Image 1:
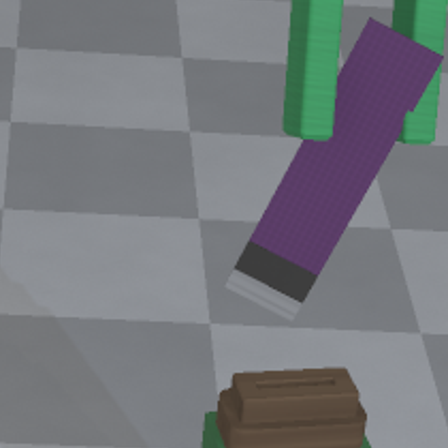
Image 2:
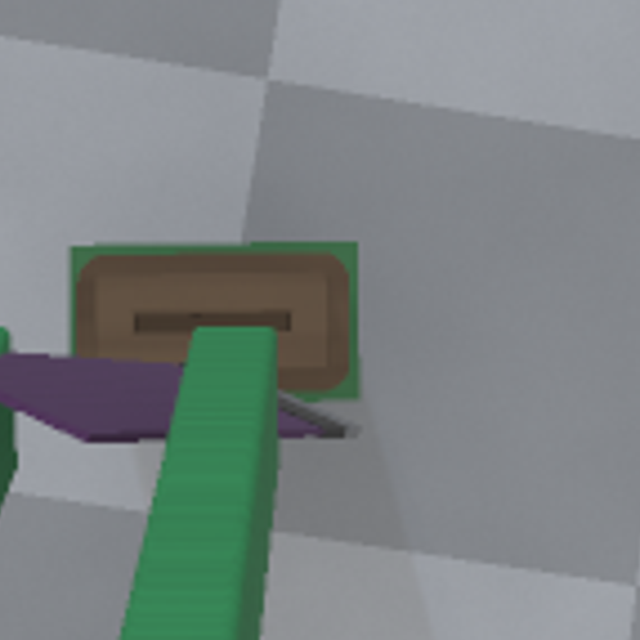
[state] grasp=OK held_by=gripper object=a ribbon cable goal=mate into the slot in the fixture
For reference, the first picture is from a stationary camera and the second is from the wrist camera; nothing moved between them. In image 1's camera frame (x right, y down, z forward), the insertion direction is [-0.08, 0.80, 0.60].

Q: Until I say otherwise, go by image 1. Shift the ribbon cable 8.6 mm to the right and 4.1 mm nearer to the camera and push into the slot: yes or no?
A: No. Tilt the ribbon cable's back end 20° to the left and 4° nearer to the camera, pivoting on its tip. Turn it 23° anticlockwise, as seen from its back end. Then make that move, and guide it straight in.

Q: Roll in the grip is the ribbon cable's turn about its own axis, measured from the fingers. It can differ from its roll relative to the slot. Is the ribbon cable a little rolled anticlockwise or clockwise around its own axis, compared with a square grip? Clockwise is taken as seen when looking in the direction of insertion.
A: Clockwise
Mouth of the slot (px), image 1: [296, 382]
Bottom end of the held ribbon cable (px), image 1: [258, 302]
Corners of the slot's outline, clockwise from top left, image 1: [256, 382], [332, 378], [335, 383], [259, 387]
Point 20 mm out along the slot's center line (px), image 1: [310, 286]
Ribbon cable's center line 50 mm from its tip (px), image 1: [395, 58]
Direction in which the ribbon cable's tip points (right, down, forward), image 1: [-0.42, 0.74, 0.53]
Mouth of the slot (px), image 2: [212, 323]
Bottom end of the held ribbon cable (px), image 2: [289, 401]
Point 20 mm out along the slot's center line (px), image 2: [207, 323]
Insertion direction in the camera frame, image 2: [-0.06, 0.14, 0.99]
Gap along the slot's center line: 13.0 mm
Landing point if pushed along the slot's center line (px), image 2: [286, 395]
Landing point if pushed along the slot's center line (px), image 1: [250, 364]

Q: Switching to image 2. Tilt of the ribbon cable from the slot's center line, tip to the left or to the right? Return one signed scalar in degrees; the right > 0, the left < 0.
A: 20

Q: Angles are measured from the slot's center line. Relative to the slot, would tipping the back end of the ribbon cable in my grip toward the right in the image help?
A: Yes
